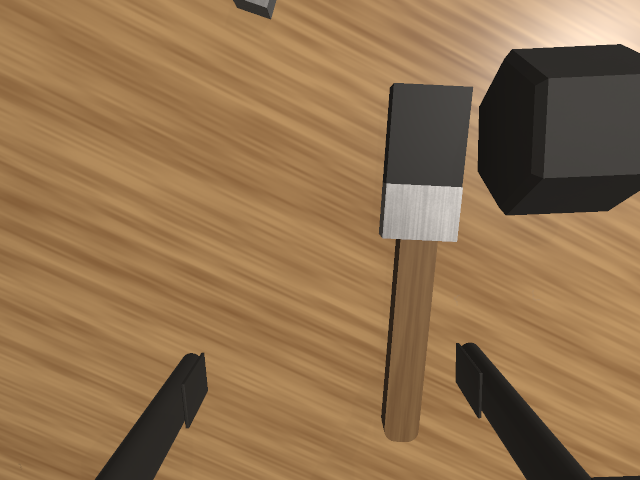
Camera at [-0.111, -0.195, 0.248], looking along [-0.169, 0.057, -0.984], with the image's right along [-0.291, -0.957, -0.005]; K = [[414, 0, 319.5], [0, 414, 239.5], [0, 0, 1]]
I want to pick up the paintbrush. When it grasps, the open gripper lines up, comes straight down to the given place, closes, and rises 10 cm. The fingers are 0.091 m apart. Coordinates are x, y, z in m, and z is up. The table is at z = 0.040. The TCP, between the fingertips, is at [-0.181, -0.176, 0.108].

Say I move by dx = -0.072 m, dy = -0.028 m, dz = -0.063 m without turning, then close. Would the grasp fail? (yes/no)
no

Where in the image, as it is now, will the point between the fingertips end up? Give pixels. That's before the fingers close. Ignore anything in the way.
[416, 415]
